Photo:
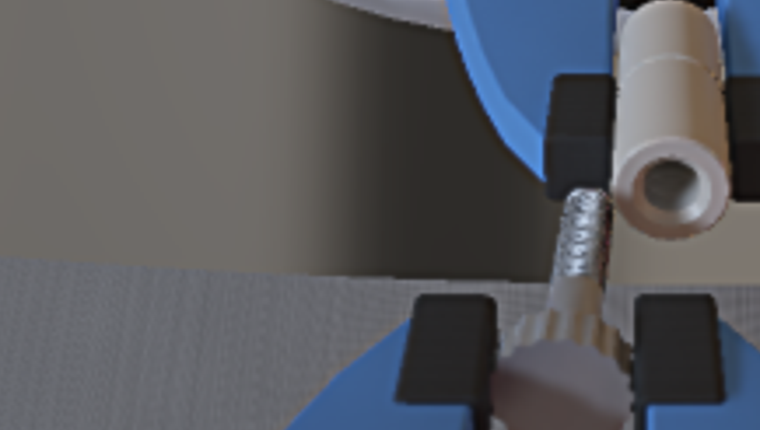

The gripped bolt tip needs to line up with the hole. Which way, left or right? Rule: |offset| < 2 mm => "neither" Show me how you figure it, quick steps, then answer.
Tip at [590, 208], hole at [671, 191]
Gap along the axis ≈ 1.2 mm
Pushed straight in, it lands at [590, 203]
Its miss has a component of 80.7 px left
Scale that way ≈ 8.61 px/mm
Offset = 80.7 / 8.61 = 9.4 mm
Answer: Right
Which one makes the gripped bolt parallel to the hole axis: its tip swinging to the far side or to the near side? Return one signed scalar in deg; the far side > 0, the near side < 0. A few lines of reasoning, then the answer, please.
If it were straight, the gripped bolt would be seen about 30° from end-on
It's seen about 32° from end-on
Its rear end leans 32 - 30 = 2° to the far side, so its tip points to the near side
Answer: 2
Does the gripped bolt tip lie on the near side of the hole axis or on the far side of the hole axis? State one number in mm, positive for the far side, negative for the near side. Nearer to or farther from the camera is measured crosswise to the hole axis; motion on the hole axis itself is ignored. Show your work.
Tip at [590, 208], hole at [671, 191]
Gap along the axis ≈ 1.2 mm
Pushed straight in, it lands at [590, 203]
Its miss has a component of 14.6 px to the far side
Scale that way ≈ 7.44 px/mm
Offset = 14.6 / 7.44 = 2.0 mm
Answer: 2.0
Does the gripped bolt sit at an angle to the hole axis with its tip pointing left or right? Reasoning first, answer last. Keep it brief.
Tip at [590, 208]
30 mm back along its center line: [565, 363]
If it were straight, that would be at [578, 357]
The difference has a component of 12.3 px left
At about 10.09 px/mm, that's 12.3 / 10.09 = 1.2 mm
Its rear end leans asin(1.2 / 30) = 2° that way, so its tip points right
Answer: Right
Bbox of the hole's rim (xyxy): [642, 165, 701, 216]
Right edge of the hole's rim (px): [701, 192]
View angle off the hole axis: 29°
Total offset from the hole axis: 9.6 mm
